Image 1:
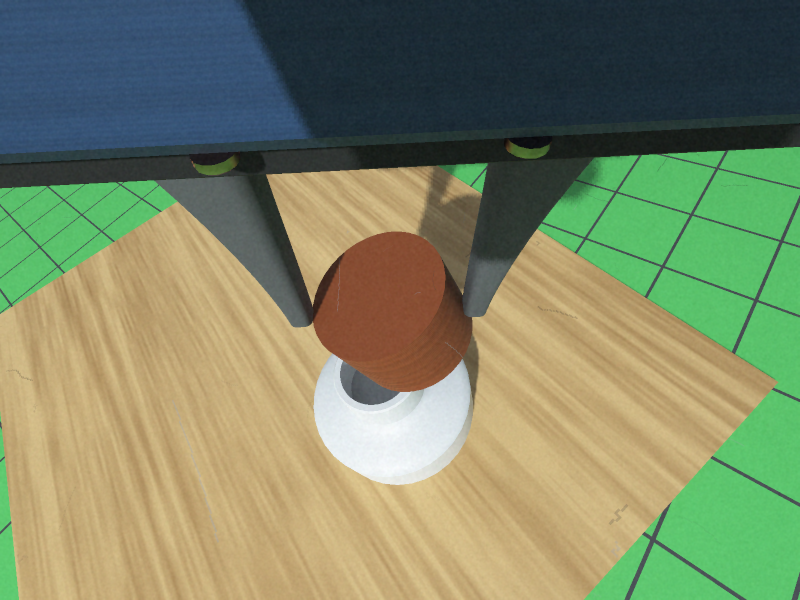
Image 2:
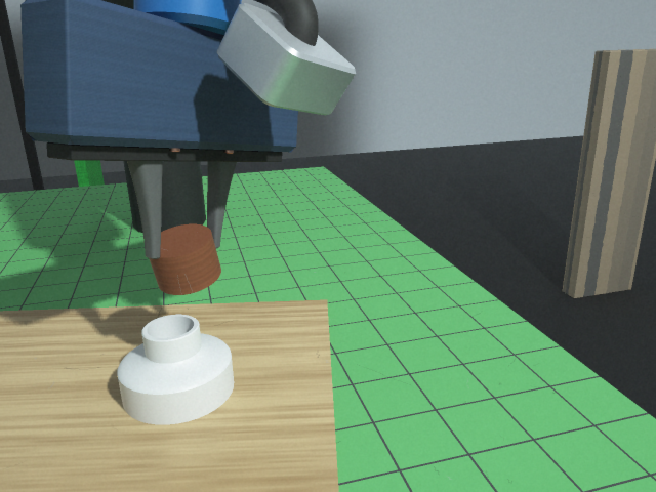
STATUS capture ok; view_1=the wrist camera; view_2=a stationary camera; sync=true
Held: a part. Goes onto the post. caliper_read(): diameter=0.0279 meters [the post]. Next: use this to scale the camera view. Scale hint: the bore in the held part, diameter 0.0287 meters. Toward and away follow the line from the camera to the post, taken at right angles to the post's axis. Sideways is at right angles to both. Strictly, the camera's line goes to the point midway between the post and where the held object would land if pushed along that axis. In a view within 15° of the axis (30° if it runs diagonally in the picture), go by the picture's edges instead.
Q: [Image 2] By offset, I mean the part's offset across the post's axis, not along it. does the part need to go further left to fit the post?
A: yes
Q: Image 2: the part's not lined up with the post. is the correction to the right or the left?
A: to the left
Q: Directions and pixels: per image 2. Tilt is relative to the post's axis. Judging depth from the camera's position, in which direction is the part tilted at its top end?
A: Toward the camera's position
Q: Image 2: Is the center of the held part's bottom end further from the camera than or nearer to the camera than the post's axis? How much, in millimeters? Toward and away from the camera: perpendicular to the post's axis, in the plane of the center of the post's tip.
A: 9.4 mm further
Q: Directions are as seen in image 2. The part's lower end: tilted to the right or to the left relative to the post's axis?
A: right
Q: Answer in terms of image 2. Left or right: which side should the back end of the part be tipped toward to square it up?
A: Right
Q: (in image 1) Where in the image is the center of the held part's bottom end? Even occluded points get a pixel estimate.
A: [412, 331]
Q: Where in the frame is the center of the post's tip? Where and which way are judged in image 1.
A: [375, 368]
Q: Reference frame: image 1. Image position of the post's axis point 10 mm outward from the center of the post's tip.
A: [366, 355]
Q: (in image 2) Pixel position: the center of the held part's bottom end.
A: [190, 276]
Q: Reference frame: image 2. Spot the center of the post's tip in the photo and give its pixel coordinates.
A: [170, 326]
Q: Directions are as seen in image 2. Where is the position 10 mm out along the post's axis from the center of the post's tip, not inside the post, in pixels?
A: [168, 308]
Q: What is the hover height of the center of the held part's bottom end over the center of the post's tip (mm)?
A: 21.5
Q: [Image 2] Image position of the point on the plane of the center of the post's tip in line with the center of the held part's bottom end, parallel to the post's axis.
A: [194, 314]
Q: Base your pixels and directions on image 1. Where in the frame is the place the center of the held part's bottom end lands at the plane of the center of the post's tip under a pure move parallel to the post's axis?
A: [424, 364]
